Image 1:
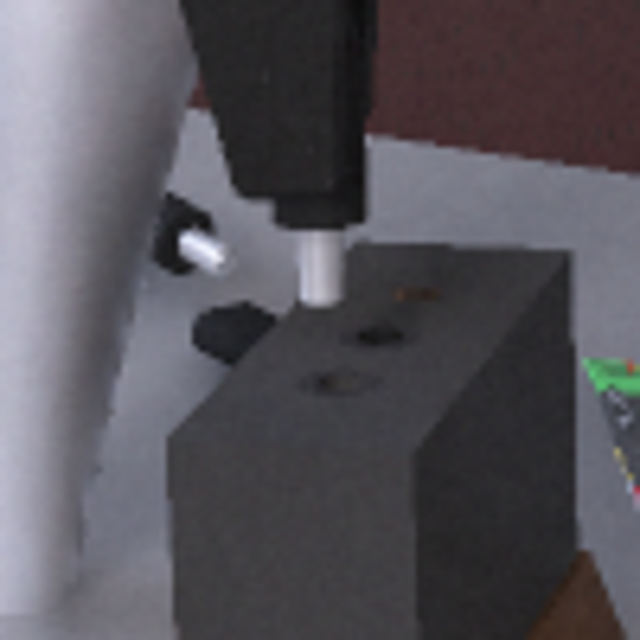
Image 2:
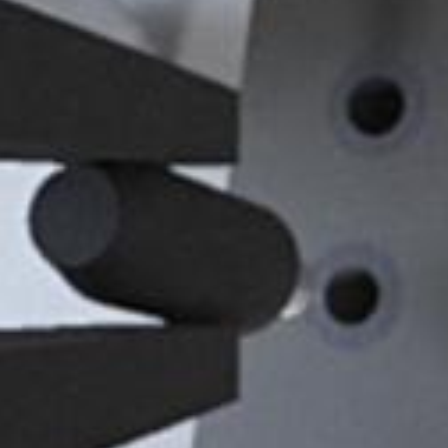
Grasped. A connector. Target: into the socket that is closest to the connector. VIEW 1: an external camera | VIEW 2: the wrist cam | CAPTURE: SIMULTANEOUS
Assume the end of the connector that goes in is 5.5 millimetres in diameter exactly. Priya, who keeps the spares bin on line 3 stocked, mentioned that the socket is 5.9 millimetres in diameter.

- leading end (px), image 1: (323,304)
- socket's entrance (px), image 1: (340,382)
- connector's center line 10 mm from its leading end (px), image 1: (320,225)
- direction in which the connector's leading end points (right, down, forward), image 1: [0.07, 0.95, 0.31]
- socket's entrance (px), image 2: (351,295)
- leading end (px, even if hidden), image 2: (290,286)
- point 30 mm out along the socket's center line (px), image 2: (209,247)
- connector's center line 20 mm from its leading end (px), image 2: (188,253)
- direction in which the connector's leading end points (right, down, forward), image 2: [0.39, 0.16, 0.91]
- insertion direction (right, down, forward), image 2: [0.39, 0.16, 0.91]
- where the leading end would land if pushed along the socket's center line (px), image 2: (335,301)
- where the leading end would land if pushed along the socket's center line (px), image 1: (326,384)
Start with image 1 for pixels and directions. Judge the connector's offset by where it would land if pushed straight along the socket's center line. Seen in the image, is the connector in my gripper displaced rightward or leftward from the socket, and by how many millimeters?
Leftward, 1.7 mm
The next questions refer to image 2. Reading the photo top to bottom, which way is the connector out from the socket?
Toward the bottom
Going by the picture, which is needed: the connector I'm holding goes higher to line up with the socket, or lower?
higher
